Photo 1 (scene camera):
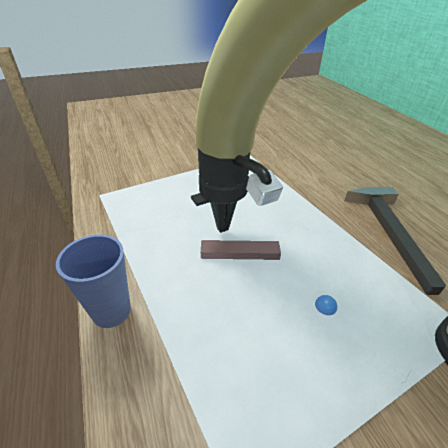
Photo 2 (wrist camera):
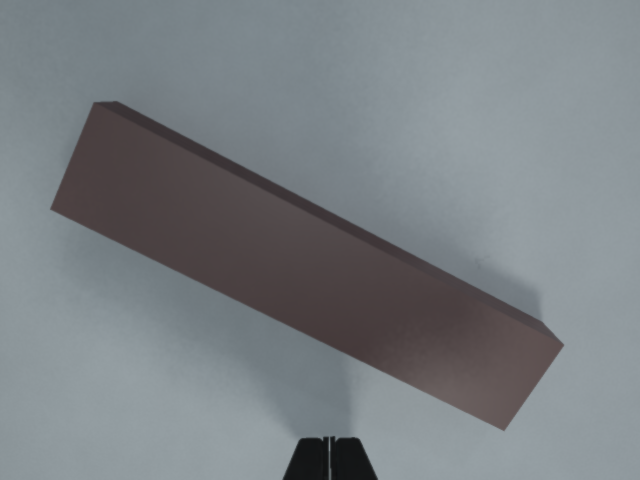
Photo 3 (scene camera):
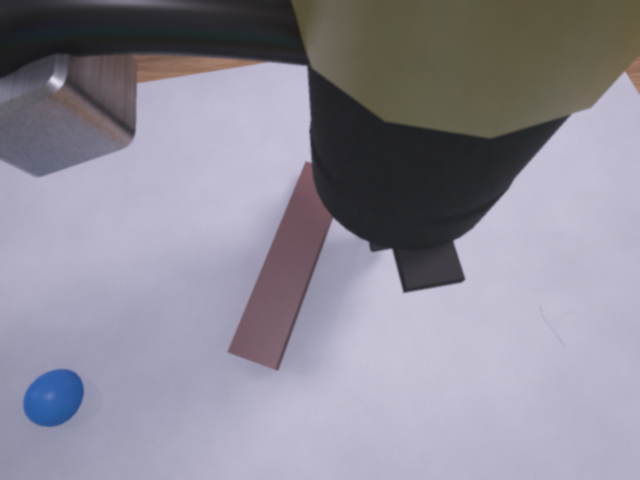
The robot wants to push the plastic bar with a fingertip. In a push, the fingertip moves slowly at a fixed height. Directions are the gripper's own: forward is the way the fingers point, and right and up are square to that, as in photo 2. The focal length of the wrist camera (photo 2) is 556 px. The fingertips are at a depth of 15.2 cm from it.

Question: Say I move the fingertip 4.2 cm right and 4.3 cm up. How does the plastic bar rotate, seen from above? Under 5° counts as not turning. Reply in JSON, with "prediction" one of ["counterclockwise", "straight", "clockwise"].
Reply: {"prediction": "counterclockwise"}
